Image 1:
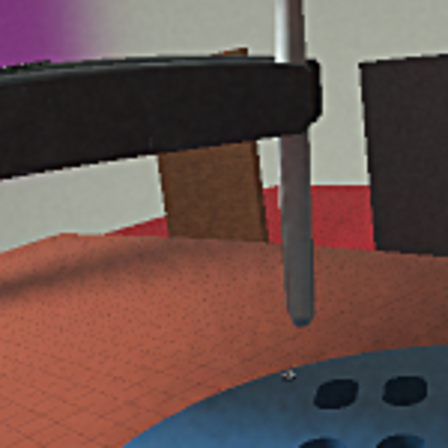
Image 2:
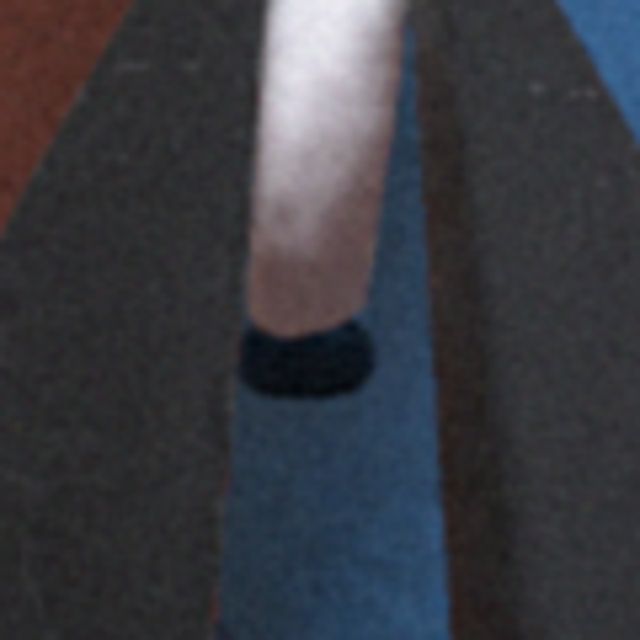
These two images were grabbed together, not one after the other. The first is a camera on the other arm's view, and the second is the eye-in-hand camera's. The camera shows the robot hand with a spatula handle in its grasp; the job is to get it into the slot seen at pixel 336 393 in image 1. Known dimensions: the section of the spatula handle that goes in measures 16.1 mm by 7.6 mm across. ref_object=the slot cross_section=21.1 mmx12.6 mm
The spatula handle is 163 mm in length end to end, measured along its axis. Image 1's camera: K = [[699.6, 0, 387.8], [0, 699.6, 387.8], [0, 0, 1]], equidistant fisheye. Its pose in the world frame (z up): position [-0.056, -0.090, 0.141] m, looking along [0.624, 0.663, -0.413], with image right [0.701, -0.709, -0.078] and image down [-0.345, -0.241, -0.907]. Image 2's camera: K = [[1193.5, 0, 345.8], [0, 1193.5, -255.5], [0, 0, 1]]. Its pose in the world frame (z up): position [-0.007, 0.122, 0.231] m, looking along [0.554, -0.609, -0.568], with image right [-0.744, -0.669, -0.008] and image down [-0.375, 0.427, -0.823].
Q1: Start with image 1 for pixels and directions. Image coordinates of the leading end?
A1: (300, 320)
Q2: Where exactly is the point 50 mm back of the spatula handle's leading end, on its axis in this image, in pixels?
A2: (293, 143)
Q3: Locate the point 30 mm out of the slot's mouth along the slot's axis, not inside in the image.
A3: (325, 296)
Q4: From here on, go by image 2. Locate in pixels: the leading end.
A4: (305, 316)
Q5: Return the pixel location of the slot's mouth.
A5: (305, 355)
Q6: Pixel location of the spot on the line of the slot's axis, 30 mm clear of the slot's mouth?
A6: (299, 236)
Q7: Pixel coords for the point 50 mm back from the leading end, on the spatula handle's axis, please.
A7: (336, 33)
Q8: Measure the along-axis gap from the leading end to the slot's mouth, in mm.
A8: 24 mm
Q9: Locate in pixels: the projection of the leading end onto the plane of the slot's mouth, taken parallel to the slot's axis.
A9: (310, 407)
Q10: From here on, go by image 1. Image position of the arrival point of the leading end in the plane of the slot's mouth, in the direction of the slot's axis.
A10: (310, 396)
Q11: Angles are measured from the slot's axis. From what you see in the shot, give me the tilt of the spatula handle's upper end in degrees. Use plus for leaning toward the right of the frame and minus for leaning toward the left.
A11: 4°
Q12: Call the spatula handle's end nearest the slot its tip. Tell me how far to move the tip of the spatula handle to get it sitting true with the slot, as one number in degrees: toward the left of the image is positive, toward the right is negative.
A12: -4°
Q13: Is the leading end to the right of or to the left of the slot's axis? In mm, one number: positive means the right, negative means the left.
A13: -8
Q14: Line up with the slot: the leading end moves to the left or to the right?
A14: right
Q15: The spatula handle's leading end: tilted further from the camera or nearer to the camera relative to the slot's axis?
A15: further
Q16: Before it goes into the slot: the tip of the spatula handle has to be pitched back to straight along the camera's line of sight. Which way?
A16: Toward the lens
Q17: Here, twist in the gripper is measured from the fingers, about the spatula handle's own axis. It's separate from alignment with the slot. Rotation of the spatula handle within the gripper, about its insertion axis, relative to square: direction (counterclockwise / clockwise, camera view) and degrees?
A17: counterclockwise, 16°
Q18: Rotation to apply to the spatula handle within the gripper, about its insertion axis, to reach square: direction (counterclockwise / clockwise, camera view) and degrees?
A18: clockwise, 16°
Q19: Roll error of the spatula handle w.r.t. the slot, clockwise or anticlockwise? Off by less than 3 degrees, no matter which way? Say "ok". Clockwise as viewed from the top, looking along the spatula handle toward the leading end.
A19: anticlockwise
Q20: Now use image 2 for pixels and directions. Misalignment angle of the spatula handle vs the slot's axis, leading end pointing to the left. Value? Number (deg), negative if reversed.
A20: +6
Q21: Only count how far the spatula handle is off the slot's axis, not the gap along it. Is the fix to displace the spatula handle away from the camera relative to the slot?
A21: Yes
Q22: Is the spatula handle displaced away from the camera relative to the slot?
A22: No
